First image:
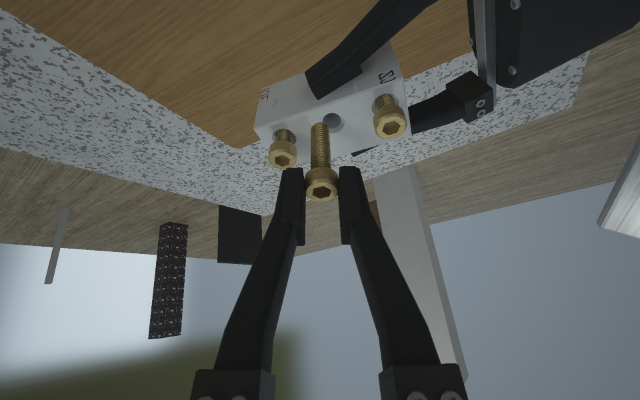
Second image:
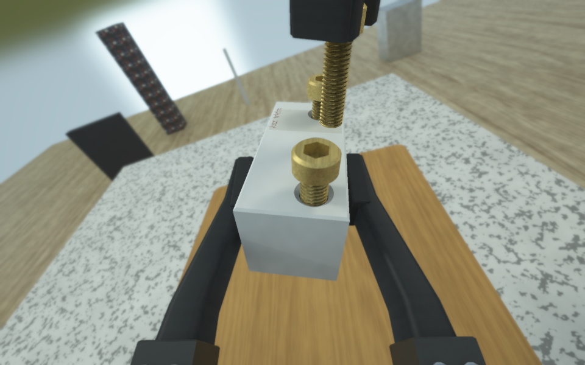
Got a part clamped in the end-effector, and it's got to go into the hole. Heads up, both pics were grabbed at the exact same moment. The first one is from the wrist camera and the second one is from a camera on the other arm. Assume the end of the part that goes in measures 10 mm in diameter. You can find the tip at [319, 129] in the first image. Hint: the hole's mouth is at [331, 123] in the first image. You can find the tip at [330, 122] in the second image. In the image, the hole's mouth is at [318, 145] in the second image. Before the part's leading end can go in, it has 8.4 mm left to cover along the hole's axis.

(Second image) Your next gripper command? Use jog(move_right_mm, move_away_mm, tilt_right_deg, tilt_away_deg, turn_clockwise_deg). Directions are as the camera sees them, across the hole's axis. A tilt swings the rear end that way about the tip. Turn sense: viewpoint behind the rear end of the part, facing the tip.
jog(-4.6, -5.5, 0, 0, 0)
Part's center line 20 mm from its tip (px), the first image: [320, 156]
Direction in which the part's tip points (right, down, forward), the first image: [-0.02, -0.80, 0.60]
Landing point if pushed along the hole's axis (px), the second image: [329, 139]
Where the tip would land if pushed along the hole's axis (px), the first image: [319, 119]
